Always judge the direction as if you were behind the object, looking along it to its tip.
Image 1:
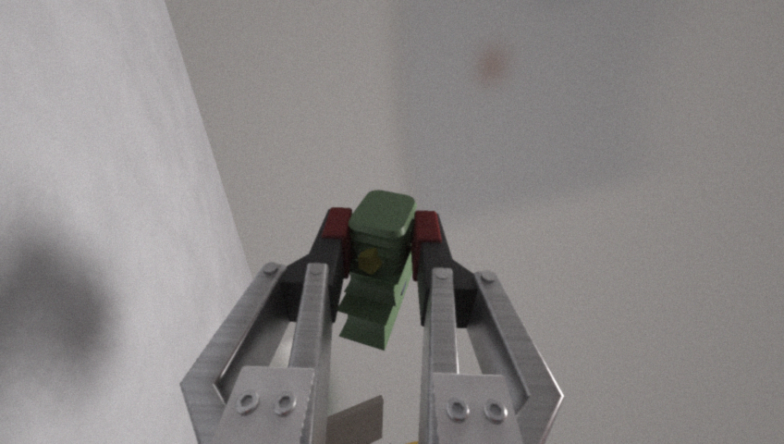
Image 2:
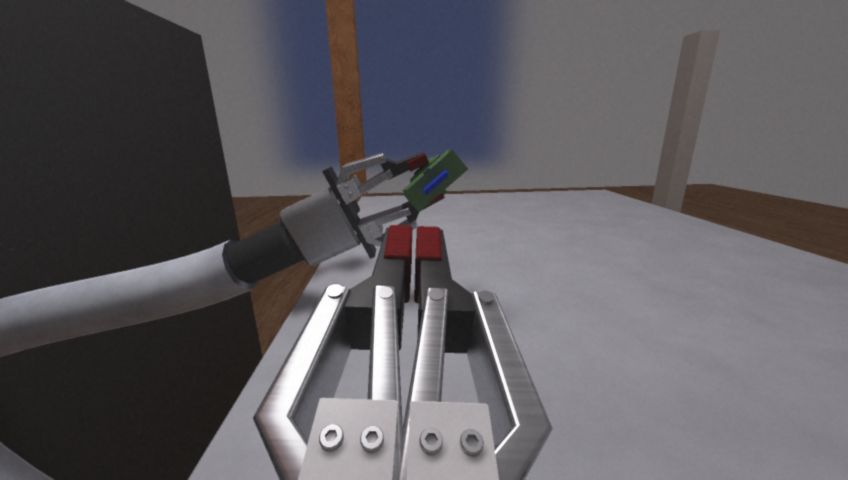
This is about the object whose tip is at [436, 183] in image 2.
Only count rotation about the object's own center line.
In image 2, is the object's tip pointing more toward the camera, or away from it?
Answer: Toward

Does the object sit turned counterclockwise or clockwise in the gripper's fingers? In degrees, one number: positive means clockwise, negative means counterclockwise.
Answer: +17

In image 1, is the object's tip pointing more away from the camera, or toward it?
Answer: Away
